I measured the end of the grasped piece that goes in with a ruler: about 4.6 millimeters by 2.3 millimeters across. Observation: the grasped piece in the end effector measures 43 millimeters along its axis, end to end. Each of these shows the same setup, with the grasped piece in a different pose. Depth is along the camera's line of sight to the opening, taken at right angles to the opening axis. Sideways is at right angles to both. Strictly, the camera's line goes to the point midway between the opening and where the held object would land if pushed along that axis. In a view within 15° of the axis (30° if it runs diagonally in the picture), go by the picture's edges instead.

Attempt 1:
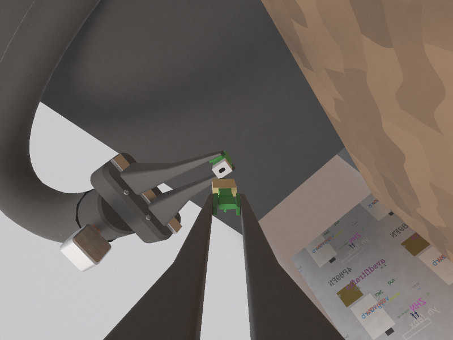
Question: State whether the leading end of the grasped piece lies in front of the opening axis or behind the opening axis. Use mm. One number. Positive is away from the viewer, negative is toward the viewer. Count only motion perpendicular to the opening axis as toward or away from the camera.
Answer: -3.9
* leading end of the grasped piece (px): (222, 179)
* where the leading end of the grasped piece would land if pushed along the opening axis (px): (223, 165)

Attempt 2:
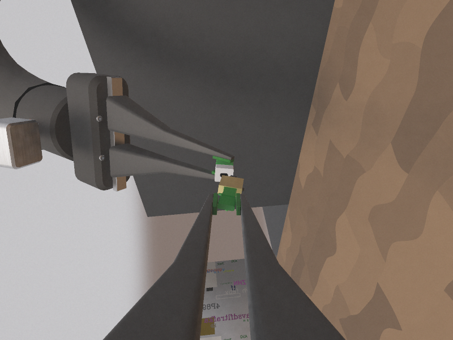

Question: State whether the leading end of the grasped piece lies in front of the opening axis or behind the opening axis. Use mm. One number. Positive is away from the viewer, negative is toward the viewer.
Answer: -0.7
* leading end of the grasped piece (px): (233, 177)
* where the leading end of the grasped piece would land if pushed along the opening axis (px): (233, 174)

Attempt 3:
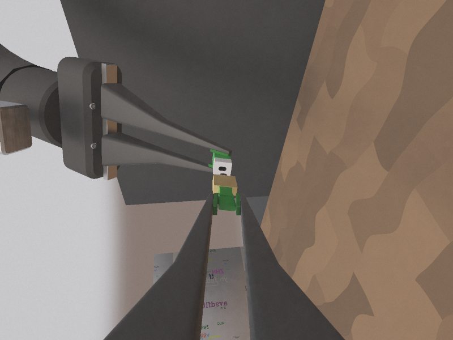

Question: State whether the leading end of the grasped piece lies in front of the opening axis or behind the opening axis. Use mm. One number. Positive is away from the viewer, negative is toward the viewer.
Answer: -0.2
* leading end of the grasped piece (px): (223, 175)
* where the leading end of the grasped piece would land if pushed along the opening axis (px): (222, 168)

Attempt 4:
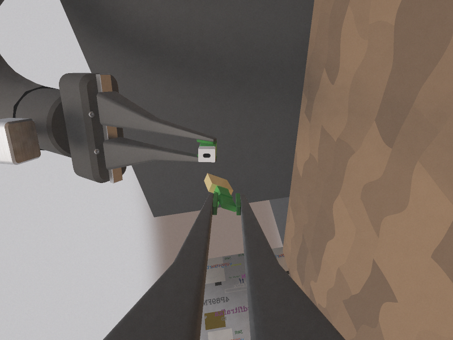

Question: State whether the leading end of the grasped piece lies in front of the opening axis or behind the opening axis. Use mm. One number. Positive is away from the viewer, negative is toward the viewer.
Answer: +5.7
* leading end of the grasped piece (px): (213, 176)
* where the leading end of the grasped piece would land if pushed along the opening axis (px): (215, 165)

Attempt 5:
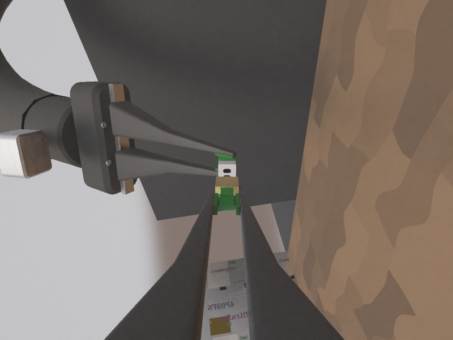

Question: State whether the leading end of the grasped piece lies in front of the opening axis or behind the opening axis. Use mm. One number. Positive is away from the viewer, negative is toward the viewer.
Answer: 0.0
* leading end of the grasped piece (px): (227, 176)
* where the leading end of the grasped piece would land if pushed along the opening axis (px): (227, 171)

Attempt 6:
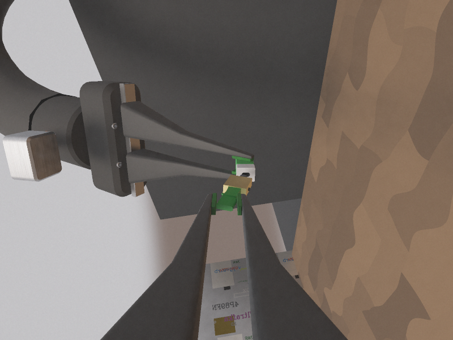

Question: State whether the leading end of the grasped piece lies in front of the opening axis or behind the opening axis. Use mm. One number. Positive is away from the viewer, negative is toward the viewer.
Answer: -1.0
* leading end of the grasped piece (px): (243, 176)
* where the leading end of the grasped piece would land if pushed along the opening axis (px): (243, 173)

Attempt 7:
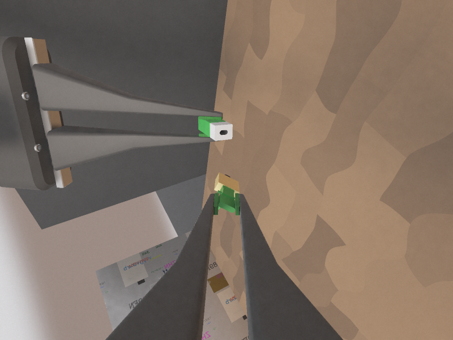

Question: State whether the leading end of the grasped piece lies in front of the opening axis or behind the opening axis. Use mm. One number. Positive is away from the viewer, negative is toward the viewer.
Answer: +17.9
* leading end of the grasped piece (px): (227, 176)
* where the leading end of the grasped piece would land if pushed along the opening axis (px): (224, 174)
